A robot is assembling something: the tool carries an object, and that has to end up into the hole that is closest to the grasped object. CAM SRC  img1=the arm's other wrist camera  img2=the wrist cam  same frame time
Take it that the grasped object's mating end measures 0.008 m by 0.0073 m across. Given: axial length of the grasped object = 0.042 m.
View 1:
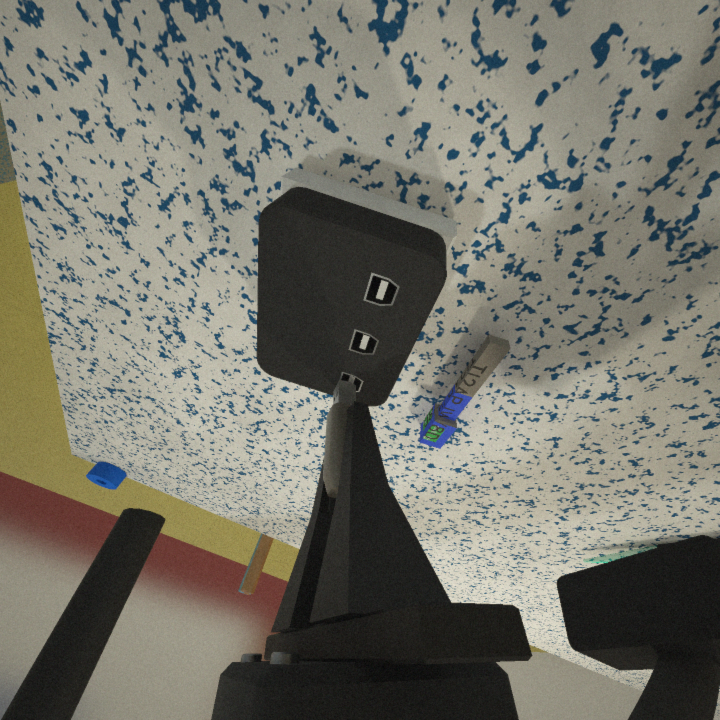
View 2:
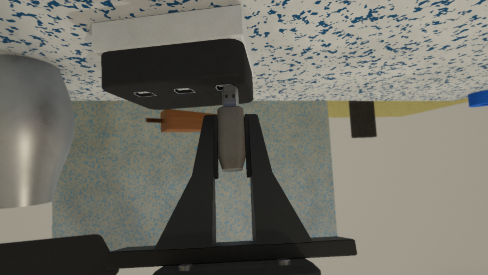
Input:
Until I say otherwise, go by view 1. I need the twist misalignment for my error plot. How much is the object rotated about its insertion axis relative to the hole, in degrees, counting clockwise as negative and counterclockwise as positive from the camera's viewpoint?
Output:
-7°

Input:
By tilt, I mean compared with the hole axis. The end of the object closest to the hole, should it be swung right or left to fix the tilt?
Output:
It should be swung right.

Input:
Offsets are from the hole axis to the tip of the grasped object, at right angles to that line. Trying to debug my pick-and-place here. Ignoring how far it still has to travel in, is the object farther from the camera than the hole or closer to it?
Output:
Farther

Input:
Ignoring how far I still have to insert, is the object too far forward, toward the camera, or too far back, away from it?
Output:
It's too far back.

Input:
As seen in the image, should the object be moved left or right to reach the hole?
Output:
Right

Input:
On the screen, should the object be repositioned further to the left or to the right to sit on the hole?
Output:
It should be repositioned further to the right.

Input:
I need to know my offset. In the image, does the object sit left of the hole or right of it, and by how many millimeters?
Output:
Left of it, 1.6 mm
